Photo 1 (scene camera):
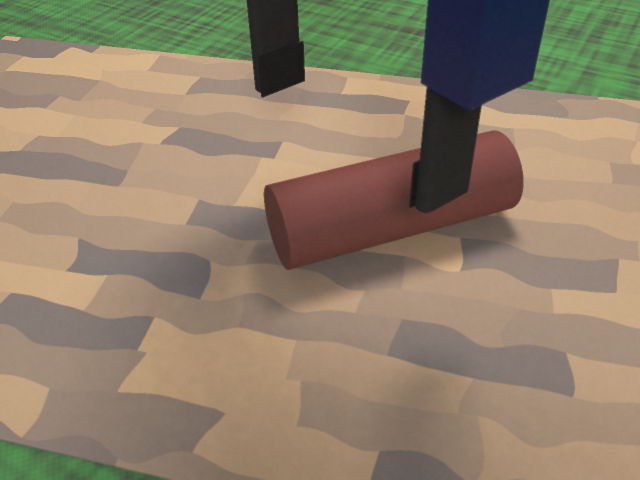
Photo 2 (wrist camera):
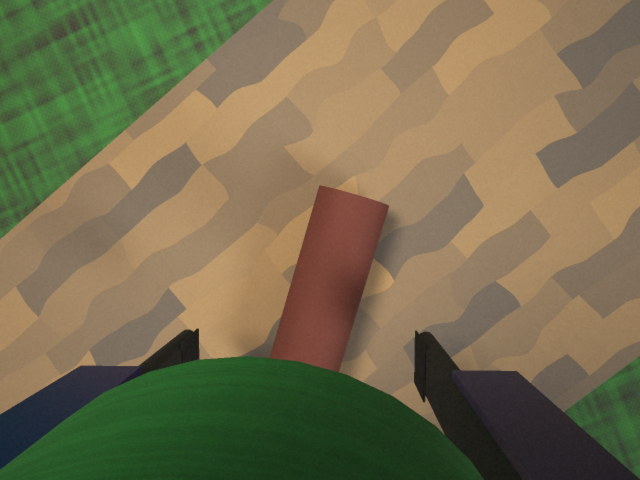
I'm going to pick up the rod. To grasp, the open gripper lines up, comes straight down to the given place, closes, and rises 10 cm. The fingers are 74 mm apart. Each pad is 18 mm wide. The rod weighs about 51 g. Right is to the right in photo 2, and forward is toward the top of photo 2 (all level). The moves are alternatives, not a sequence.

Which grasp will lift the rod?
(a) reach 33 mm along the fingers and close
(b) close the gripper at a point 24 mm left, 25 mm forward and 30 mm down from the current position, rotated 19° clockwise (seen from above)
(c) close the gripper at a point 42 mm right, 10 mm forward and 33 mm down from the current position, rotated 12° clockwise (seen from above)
(a)

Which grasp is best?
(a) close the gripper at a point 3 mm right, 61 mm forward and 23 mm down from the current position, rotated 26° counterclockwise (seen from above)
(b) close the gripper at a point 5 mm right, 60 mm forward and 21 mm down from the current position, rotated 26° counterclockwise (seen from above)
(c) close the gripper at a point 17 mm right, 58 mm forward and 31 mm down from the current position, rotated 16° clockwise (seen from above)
(c)

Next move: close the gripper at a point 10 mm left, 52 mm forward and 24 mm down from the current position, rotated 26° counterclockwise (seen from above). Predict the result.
It slips out as the fingers close.

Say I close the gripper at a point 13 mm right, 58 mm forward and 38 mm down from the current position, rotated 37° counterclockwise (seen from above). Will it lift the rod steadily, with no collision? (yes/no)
no

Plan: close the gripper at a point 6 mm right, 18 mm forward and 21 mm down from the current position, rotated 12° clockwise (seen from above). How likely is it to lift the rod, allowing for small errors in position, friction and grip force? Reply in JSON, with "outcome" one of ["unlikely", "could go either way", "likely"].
{"outcome": "could go either way"}
